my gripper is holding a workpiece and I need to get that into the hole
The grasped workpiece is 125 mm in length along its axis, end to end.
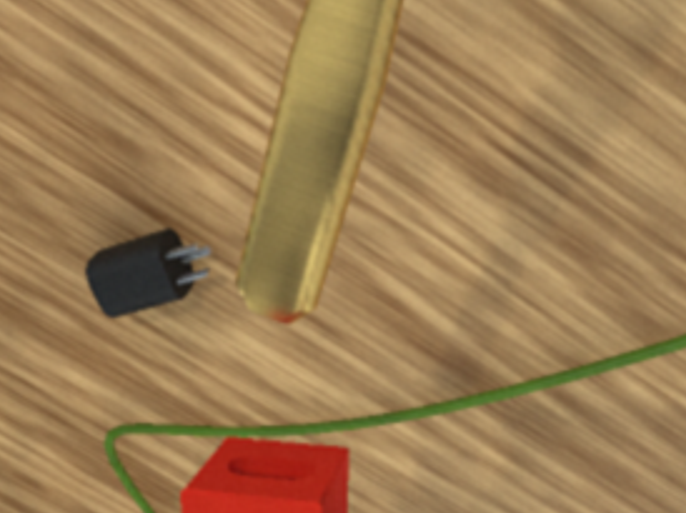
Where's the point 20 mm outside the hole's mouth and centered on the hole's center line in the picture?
(268, 367)

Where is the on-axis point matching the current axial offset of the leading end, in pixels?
(267, 322)

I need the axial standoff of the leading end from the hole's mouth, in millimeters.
28.1

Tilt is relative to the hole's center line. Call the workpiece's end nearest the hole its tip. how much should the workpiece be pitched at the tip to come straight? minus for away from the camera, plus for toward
+12°

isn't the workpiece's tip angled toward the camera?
no

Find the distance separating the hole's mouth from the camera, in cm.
15.4 cm

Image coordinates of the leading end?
(270, 313)

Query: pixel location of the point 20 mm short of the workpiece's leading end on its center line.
(299, 207)

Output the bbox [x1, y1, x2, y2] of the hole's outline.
[226, 455, 315, 479]

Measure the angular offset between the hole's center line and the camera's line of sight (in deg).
65

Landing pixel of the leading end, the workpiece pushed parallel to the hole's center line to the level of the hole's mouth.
(273, 453)

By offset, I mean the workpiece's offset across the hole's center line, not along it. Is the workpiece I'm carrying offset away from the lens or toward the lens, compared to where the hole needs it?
It's offset away from the lens.

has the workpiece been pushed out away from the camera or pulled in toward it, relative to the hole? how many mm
pushed out away from the camera, 6.8 mm

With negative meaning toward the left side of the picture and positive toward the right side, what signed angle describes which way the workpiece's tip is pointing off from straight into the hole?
-15°
